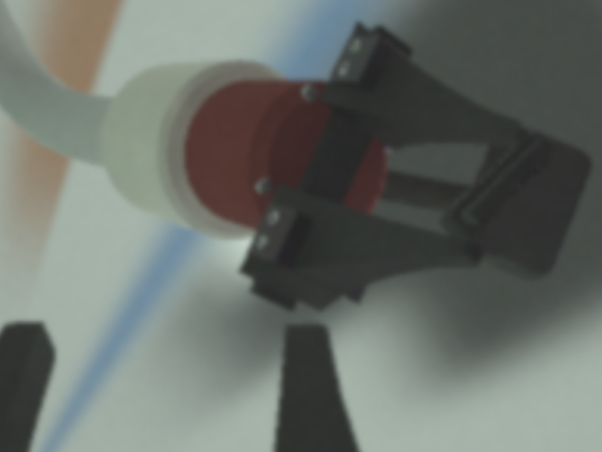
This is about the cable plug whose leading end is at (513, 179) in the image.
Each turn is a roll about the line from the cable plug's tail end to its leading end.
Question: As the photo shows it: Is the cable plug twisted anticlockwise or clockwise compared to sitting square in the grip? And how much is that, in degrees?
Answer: 22 degrees clockwise
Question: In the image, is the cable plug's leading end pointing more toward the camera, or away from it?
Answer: Toward
